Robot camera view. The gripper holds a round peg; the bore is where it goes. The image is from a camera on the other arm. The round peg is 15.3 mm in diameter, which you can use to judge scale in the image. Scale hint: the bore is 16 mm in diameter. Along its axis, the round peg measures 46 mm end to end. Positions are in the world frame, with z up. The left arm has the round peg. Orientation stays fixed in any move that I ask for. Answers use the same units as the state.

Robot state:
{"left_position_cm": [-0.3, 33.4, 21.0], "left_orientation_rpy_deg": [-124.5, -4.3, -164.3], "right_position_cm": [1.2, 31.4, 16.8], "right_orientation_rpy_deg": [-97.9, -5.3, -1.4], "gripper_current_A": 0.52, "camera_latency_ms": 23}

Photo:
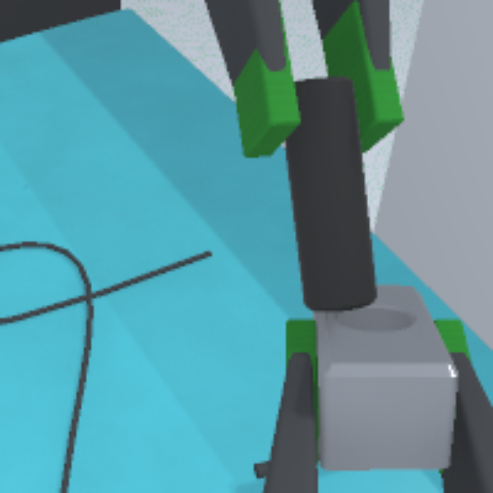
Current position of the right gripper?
[1.2, 31.4, 16.8]
